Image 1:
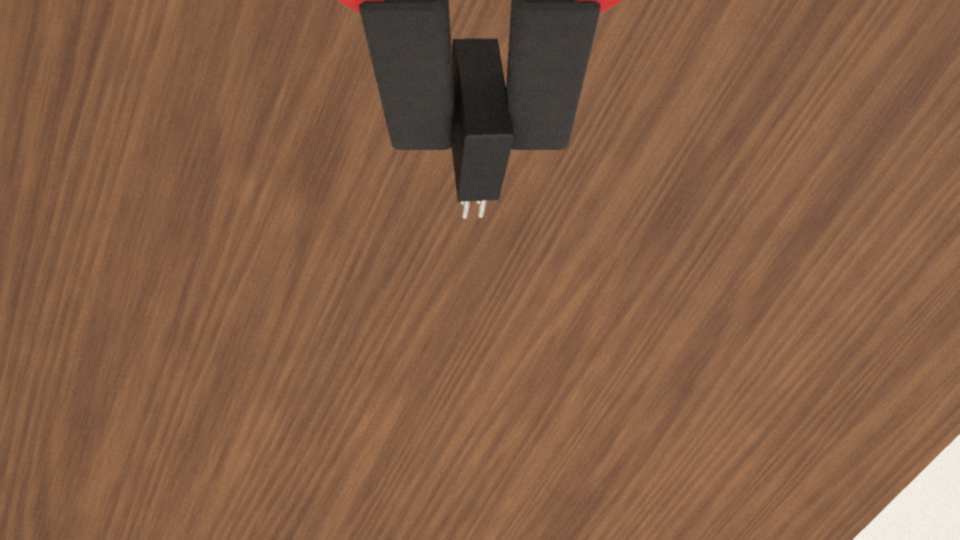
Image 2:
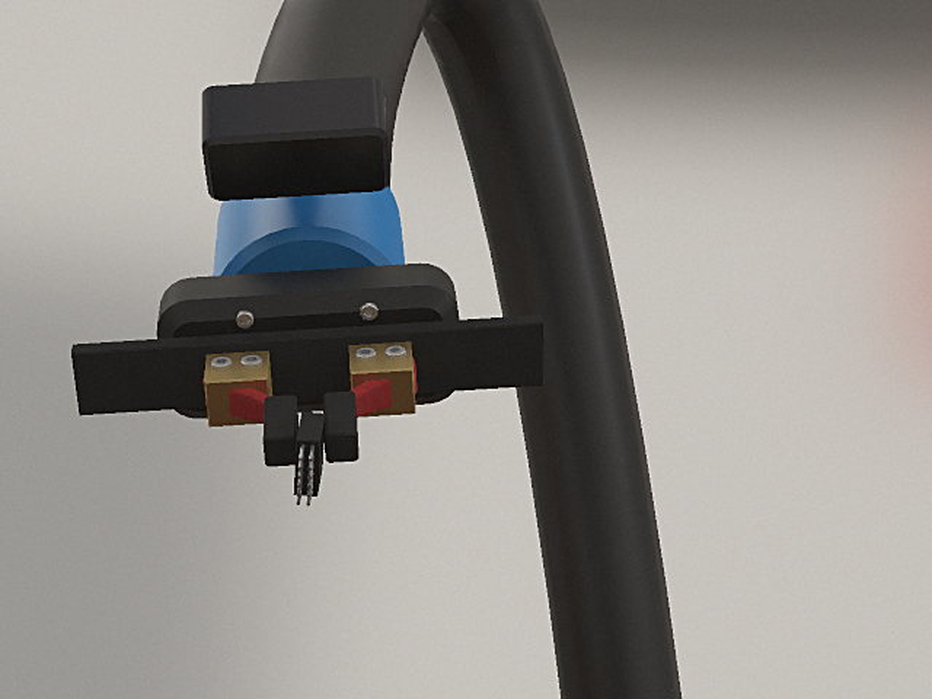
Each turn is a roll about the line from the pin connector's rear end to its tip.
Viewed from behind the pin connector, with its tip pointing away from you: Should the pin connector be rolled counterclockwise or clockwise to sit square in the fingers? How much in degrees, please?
clockwise, 6°
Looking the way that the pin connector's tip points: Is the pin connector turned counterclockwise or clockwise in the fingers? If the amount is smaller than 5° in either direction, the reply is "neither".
counterclockwise
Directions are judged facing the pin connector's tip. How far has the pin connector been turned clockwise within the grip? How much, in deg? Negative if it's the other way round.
6
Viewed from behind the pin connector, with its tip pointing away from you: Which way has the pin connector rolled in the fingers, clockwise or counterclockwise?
counterclockwise
